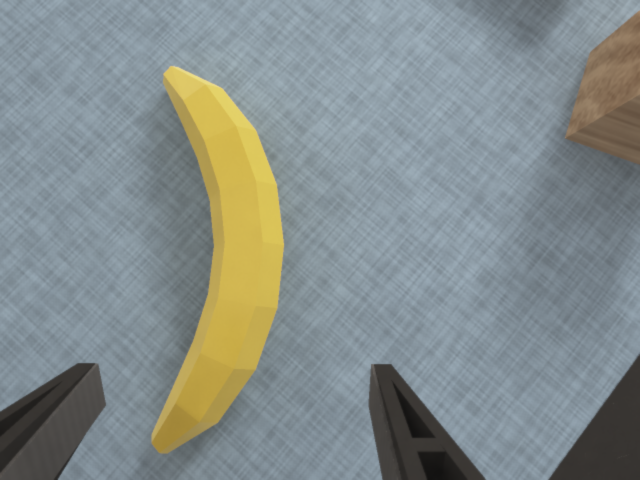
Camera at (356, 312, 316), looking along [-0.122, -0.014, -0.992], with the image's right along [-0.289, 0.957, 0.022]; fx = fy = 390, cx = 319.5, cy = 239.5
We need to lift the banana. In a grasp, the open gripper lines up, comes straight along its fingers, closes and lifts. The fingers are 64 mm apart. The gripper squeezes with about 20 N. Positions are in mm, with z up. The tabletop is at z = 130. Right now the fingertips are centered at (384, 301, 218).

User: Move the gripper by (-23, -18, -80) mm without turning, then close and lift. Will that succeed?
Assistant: Yes

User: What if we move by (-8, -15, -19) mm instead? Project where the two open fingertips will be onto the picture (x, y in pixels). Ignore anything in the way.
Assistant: (98, 326) and (318, 327)

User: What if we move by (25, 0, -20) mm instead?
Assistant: (107, 456) and (334, 456)

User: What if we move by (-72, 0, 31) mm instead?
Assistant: (154, 32) and (500, 39)

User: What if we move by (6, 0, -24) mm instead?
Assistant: (138, 384) and (351, 385)
